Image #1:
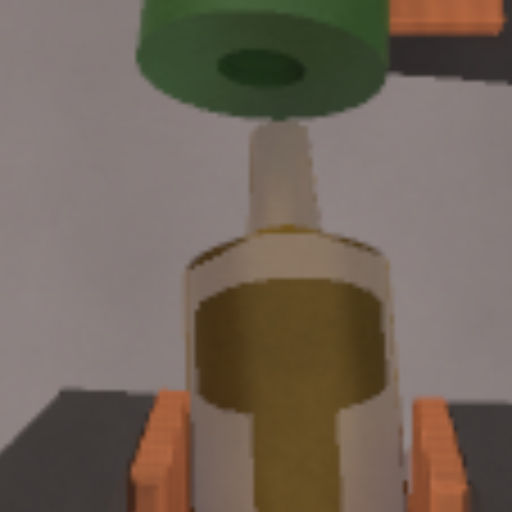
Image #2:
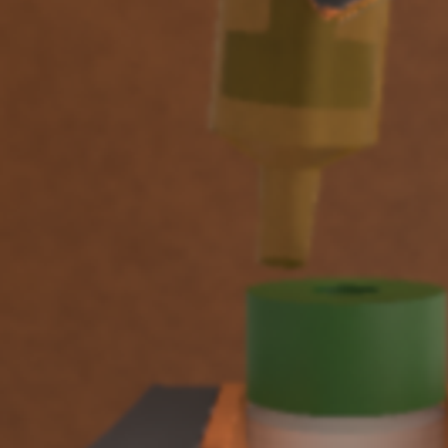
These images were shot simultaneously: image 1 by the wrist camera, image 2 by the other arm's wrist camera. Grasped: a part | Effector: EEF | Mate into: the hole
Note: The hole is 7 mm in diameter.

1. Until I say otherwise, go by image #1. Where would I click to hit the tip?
x=279, y=134
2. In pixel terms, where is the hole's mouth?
x=261, y=69
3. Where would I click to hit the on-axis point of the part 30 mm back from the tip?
x=297, y=485
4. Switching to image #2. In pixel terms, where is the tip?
x=282, y=263
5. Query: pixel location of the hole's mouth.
x=345, y=289
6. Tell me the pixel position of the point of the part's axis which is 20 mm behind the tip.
x=299, y=59
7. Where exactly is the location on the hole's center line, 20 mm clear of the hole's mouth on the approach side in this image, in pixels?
x=345, y=88
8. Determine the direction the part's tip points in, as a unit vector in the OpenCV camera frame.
[-0.09, 1.00, 0.04]
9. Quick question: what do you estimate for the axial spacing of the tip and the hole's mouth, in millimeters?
2.9 mm
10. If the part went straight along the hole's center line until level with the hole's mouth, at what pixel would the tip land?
x=282, y=291
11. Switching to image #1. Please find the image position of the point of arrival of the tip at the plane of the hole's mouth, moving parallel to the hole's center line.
x=281, y=102
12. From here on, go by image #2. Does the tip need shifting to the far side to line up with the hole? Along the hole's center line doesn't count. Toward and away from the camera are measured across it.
Yes
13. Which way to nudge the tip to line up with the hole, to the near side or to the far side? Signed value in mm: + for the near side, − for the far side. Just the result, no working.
-1.6
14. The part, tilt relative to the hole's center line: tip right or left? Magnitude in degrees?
Left, 4.8°
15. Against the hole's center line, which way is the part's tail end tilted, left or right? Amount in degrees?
Right, 4.8°
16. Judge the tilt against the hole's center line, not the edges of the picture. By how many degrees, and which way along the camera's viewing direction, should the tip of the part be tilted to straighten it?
6.4° toward the camera
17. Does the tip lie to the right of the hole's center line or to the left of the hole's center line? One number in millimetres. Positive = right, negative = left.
-6.3
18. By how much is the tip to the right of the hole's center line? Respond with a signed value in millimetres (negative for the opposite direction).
-6.3
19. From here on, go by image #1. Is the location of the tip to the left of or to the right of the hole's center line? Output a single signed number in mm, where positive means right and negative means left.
1.9
